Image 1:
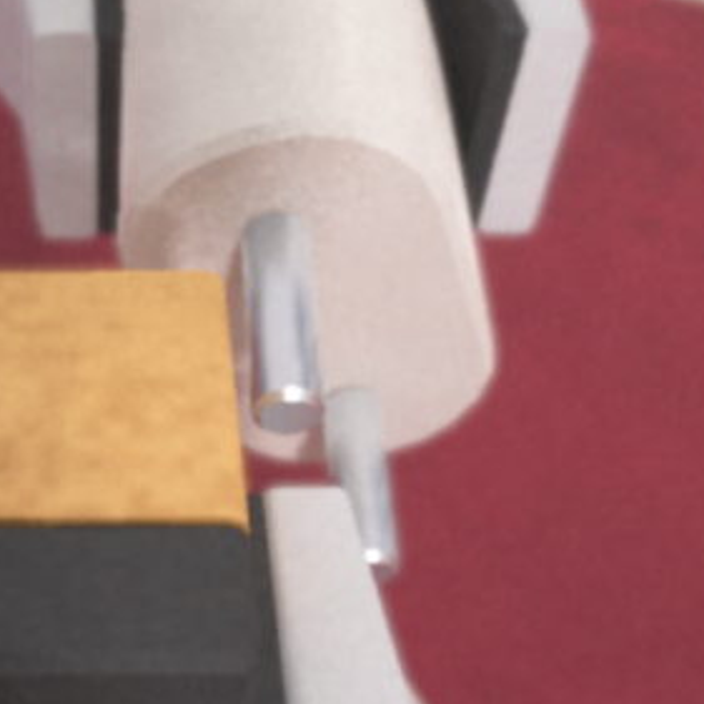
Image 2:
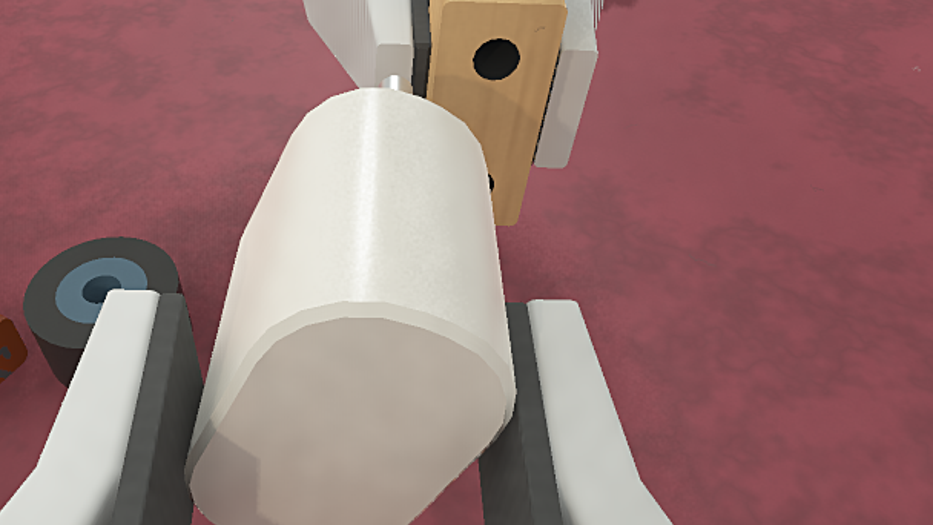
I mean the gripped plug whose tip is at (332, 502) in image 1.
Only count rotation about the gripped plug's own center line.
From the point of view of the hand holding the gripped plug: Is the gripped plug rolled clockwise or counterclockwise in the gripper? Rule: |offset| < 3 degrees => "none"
Clockwise

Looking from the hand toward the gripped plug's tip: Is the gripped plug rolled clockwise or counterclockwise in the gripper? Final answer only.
Clockwise

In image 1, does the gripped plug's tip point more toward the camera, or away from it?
Toward

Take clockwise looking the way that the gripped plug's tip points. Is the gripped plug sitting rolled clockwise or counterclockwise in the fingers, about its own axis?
Clockwise

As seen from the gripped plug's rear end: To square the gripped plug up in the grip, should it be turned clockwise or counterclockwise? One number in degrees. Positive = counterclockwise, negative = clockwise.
+24
